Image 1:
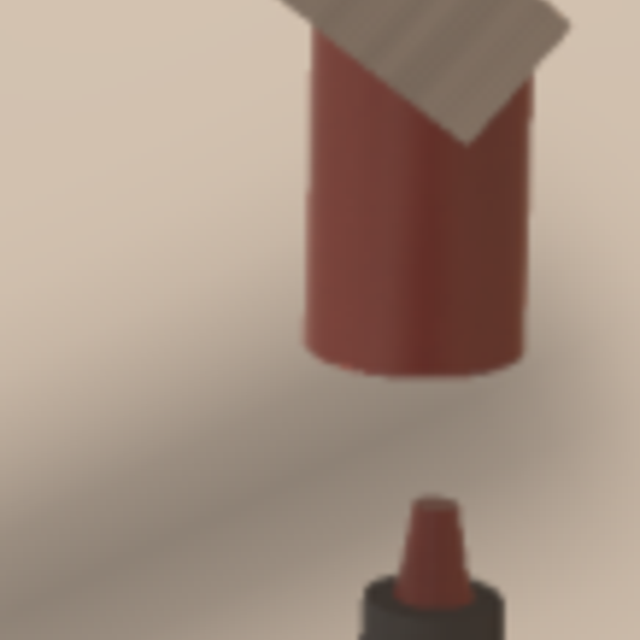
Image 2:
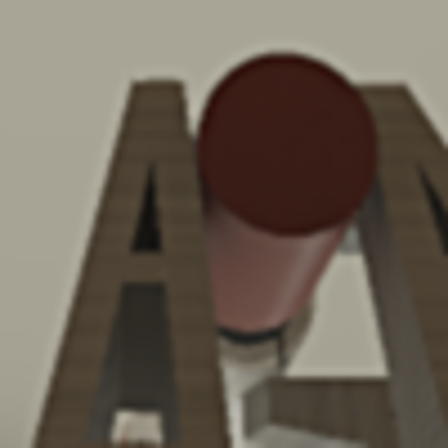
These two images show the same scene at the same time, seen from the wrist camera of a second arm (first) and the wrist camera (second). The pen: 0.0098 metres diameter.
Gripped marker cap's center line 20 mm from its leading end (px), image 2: (270, 186)
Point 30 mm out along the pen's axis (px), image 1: (449, 28)
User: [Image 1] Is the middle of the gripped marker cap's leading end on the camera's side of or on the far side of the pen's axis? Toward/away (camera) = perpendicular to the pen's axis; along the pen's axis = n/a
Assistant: Far side
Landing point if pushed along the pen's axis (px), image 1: (409, 491)
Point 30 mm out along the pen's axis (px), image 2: (301, 165)
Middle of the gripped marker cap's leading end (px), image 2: (245, 247)
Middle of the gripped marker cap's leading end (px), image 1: (413, 351)
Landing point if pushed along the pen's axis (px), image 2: (235, 271)
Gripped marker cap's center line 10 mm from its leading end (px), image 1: (418, 194)
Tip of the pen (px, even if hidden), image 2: (261, 255)
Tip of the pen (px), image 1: (435, 503)
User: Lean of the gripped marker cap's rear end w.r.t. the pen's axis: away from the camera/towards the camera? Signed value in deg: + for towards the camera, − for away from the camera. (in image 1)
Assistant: 0
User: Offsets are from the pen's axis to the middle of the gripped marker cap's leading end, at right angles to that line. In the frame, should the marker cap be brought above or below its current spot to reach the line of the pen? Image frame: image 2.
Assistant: Above
